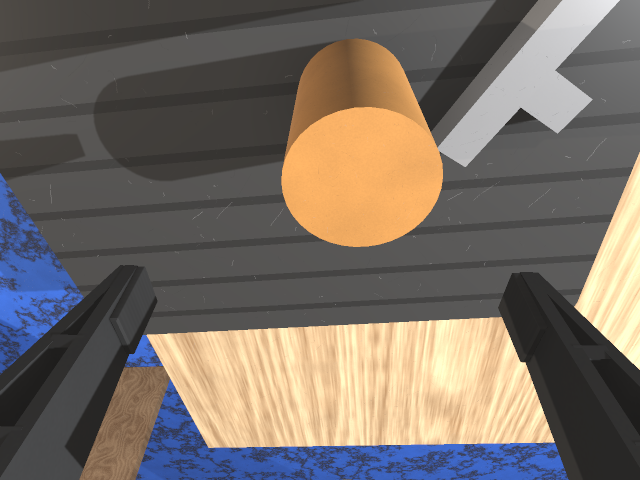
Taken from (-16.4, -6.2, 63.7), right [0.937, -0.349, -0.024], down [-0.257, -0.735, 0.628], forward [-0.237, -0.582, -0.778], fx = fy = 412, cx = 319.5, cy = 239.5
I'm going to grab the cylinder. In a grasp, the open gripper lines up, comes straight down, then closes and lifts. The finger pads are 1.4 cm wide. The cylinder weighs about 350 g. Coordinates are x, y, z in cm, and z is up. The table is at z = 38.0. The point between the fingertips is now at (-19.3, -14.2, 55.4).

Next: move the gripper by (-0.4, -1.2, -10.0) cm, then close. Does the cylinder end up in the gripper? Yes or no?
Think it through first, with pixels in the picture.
Open fingertips: (229, 159) and (433, 161)
Their height above the table: 7.4 cm
Way in: clear.
The fingers overlap it by 3.1 cm from their tips.
Width at the pads: 6.8 cm
Once gripped, the pads press on it head-on.
Weight: about 350 g
Center of mass: (356, 133), 0.5 cm horizontally from the middle of where it's gripped
The pads can hold that.
Answer: Yes
